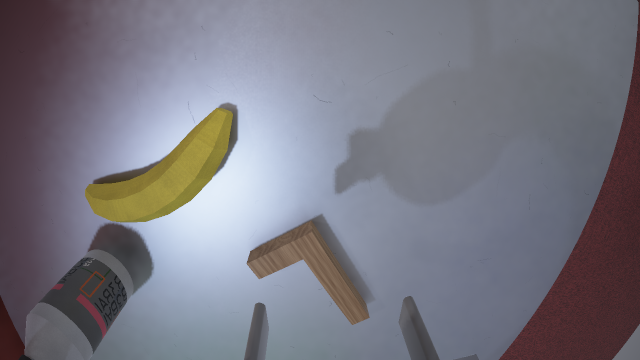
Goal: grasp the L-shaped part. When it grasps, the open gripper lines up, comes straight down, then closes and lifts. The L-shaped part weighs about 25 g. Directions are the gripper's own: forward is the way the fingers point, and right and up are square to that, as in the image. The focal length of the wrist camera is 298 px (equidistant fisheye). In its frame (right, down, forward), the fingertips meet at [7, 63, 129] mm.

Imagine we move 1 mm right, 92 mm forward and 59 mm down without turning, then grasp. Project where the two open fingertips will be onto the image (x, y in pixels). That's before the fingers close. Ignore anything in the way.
[288, 287] and [364, 285]

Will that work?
Yes.

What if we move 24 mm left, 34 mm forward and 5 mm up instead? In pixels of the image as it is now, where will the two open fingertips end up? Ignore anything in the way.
[231, 266] and [344, 265]

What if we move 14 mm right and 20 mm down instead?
[299, 342] and [419, 333]
